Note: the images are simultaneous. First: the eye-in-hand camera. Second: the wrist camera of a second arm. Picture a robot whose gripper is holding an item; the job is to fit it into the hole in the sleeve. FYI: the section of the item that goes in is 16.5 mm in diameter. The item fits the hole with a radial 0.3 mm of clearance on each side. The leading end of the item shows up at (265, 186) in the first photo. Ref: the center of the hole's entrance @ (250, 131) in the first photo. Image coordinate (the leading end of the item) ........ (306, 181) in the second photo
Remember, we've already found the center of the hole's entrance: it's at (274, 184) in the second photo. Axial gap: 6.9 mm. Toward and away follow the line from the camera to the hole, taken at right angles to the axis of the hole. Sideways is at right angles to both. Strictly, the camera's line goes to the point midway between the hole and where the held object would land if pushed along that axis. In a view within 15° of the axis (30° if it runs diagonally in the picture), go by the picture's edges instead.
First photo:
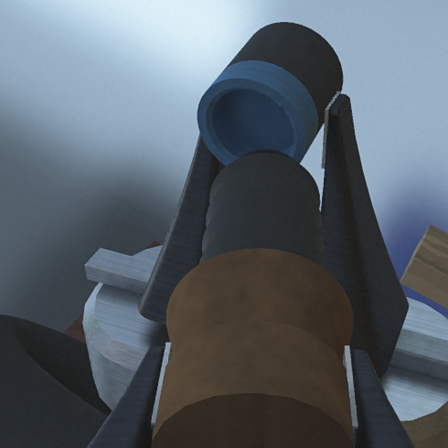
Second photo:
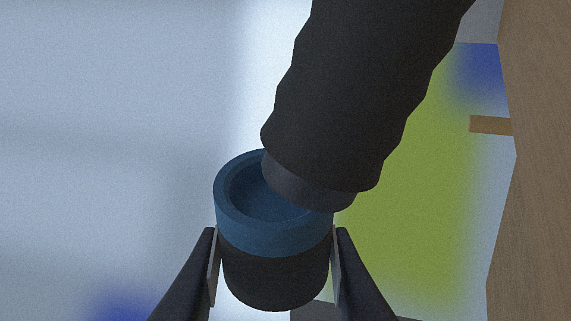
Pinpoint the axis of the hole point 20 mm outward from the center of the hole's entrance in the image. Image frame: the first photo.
(207, 192)
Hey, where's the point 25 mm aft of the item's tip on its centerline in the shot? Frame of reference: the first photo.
(262, 262)
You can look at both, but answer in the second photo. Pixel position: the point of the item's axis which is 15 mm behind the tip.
(342, 103)
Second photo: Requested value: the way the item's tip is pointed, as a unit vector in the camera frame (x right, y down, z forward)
[-0.34, 0.81, 0.48]
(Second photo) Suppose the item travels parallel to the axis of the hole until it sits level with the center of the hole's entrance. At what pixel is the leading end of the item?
(305, 211)
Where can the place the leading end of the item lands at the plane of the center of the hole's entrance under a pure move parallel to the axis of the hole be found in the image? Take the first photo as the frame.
(278, 165)
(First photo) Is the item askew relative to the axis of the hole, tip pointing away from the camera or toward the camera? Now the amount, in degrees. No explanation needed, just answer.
17° away
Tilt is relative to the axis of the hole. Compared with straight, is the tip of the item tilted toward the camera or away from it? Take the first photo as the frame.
The tip is tilted 17° away from the camera.
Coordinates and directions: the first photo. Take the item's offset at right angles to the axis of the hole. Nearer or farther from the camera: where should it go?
nearer
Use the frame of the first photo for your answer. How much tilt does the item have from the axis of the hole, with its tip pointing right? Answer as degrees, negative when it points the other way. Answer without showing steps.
-14
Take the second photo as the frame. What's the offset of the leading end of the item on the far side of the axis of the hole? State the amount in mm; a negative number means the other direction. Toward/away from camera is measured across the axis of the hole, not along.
-7
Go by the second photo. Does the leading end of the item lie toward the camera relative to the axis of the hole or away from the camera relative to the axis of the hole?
Toward
